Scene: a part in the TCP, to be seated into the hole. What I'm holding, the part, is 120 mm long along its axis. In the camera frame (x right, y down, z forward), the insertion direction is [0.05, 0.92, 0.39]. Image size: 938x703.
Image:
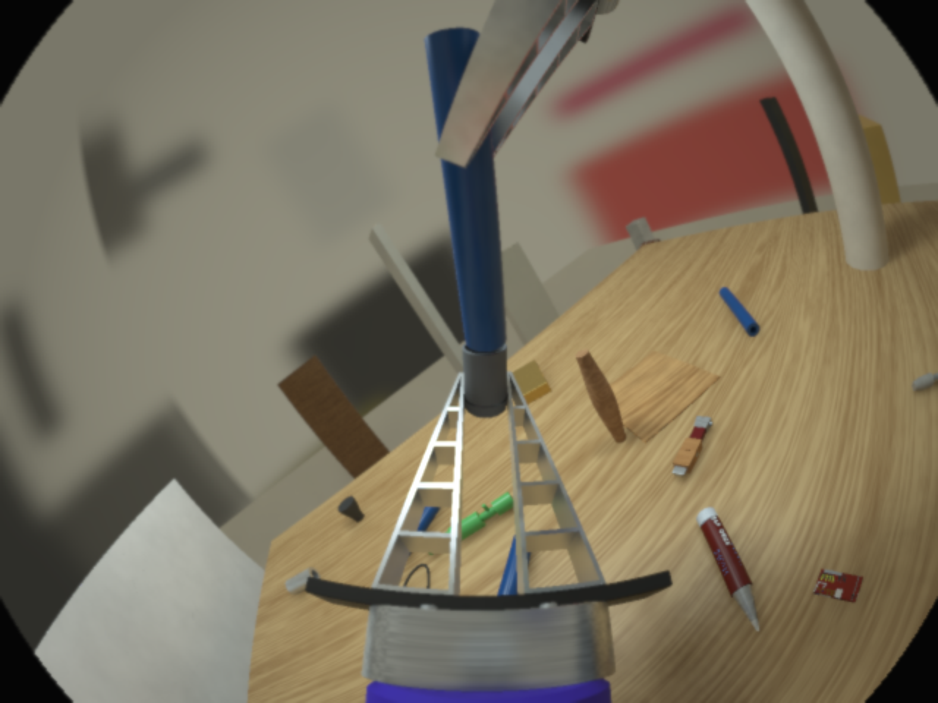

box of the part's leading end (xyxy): [465, 327, 506, 351]
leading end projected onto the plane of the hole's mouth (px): (486, 354)

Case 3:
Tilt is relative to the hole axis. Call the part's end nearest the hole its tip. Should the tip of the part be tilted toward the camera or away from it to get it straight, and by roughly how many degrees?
Toward the camera, 14°
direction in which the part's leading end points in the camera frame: [0.11, 0.80, 0.59]
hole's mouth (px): (484, 346)

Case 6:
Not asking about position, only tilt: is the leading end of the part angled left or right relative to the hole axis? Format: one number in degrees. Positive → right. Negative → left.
3

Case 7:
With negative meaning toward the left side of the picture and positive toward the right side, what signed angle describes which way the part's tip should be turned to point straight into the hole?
-3°
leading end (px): (486, 339)
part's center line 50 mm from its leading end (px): (474, 225)

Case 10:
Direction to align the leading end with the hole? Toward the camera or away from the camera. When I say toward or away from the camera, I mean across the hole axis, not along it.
away

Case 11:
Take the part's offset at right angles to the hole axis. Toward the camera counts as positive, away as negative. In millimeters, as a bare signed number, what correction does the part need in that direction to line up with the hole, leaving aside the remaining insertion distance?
-9.3
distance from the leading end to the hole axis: 9.4 mm
